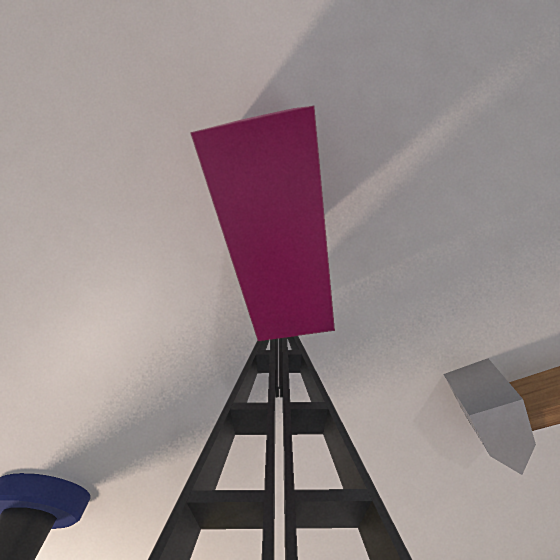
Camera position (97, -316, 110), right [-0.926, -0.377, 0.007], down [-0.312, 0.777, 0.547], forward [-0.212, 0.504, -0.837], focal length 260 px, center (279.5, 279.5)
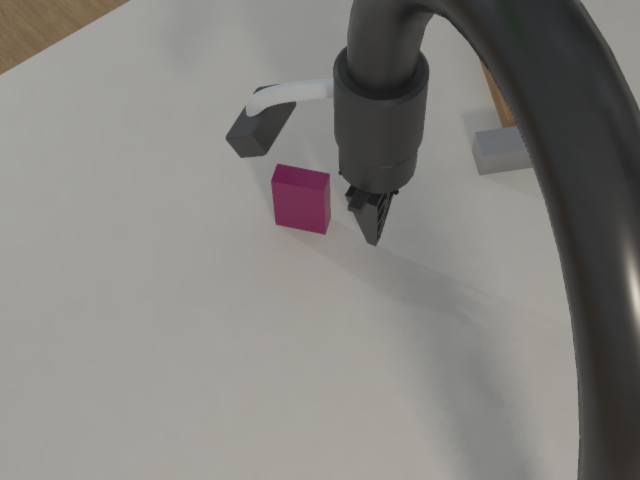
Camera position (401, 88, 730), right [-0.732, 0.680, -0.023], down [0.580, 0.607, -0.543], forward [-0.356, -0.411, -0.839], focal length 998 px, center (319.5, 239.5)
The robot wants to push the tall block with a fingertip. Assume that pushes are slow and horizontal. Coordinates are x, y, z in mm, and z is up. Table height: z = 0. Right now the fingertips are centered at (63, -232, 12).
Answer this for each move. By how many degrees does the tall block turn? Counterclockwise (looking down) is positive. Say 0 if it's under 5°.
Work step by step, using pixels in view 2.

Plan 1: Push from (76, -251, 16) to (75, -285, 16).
Center of mass: (301, 199)
Path: (347, 233) to (320, 209)
Looking along the push, its line passes 13 mm right of the center of mass.
Pushing on the right turns it counterclockwise.
Answer: 11
